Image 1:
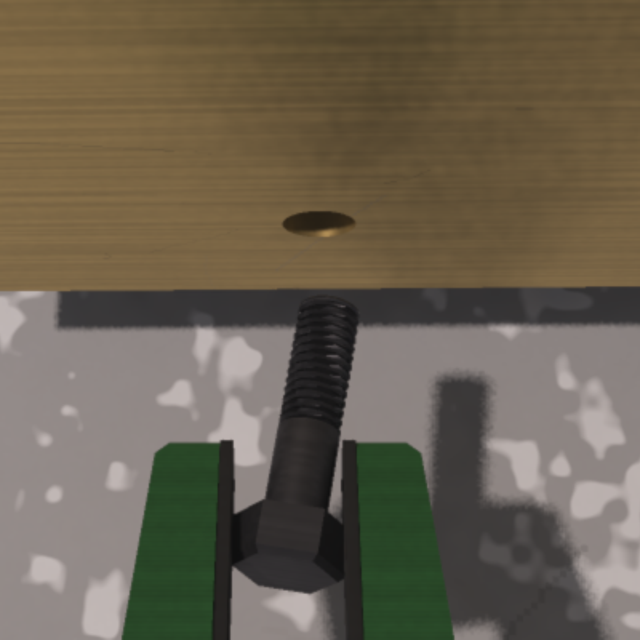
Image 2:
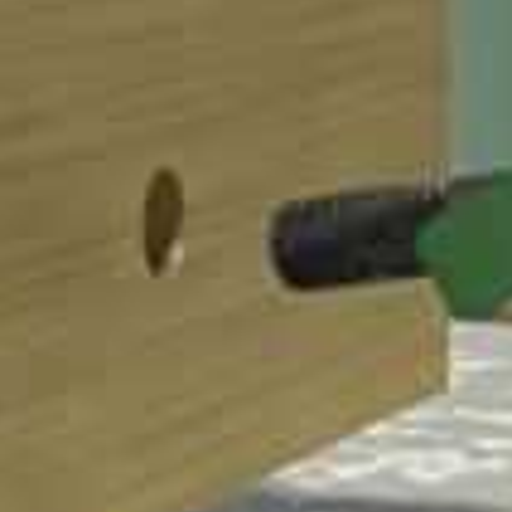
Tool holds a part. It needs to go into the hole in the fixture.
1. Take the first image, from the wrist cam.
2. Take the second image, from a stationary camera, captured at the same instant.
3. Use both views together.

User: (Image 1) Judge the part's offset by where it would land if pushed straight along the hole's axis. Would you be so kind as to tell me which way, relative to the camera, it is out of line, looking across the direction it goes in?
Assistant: Away from the camera
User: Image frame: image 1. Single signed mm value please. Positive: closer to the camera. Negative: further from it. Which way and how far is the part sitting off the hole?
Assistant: -1.0
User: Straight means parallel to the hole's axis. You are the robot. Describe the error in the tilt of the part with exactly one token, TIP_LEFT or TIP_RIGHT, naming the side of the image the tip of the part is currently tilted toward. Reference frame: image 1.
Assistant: TIP_RIGHT
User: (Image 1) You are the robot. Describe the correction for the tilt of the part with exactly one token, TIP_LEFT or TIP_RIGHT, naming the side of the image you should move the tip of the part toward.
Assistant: TIP_LEFT
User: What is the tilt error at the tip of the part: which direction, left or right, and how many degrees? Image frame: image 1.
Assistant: Right, 9°
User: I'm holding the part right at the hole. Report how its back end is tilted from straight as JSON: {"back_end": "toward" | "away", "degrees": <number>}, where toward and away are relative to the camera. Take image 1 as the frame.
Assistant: {"back_end": "toward", "degrees": 10}
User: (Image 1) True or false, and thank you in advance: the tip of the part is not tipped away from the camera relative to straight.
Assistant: False
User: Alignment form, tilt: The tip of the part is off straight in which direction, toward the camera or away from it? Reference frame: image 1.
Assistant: The tip is off straight by 10° away from the camera.
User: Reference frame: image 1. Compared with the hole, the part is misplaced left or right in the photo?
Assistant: Right
